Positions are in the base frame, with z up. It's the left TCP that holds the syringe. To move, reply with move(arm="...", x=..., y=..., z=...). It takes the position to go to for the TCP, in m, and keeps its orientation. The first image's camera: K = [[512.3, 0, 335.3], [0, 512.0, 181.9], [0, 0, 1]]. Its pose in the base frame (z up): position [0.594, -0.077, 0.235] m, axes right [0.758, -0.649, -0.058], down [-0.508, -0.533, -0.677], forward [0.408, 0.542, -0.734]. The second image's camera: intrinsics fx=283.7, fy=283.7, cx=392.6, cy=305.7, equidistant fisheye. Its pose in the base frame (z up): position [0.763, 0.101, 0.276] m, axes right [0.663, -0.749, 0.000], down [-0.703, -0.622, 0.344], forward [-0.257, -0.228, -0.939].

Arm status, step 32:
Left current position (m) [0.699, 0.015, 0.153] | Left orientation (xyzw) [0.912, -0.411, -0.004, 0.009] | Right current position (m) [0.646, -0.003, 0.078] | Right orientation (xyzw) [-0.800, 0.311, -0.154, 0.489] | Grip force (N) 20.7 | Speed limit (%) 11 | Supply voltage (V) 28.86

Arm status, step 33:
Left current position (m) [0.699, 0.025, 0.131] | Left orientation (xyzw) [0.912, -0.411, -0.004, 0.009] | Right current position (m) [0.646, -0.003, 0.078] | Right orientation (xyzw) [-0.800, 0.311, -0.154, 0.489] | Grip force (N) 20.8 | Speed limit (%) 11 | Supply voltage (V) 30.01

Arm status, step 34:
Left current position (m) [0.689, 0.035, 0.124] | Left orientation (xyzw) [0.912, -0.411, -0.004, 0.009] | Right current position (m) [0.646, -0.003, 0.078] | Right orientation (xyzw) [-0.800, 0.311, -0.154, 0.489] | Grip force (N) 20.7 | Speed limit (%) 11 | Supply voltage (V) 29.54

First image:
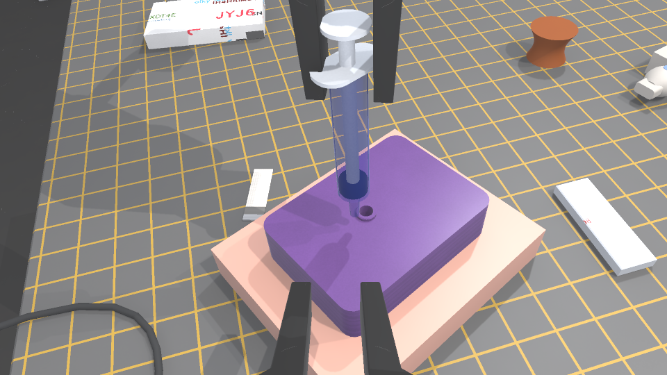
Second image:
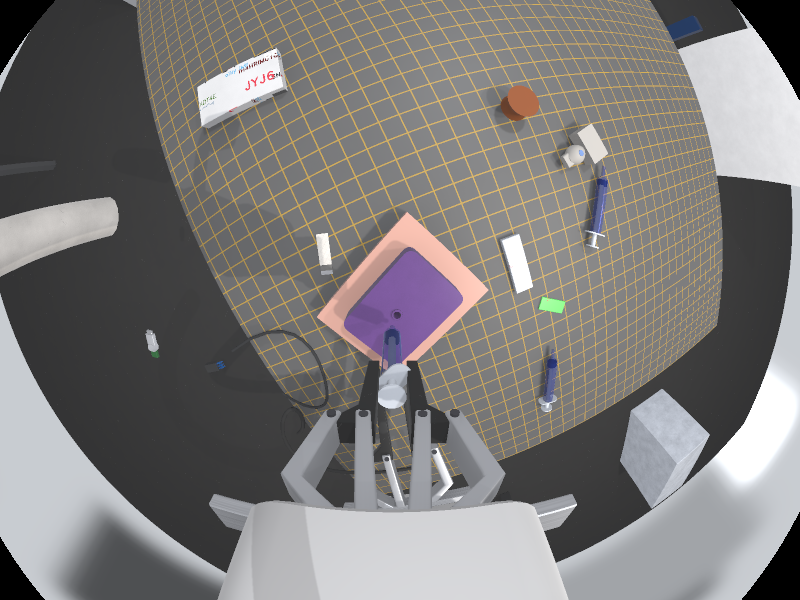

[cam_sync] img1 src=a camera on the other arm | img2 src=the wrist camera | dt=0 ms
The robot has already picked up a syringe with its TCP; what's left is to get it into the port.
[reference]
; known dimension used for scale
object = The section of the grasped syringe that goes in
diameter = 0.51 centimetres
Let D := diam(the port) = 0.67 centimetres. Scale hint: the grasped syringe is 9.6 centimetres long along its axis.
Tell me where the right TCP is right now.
[0.646, -0.003, 0.078]
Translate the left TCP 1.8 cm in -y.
move(arm="left", x=0.689, y=0.017, z=0.124)
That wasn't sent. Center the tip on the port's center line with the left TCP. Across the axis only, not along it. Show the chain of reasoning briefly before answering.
Now at [0.689, 0.035, 0.124]
Move by [0.009, 0.002, 0.000]
x: 0.689 + 0.009 = 0.698
y: 0.035 + 0.002 = 0.037
z: 0.124 + 0.000 = 0.124
=> move(arm="left", x=0.698, y=0.037, z=0.124)
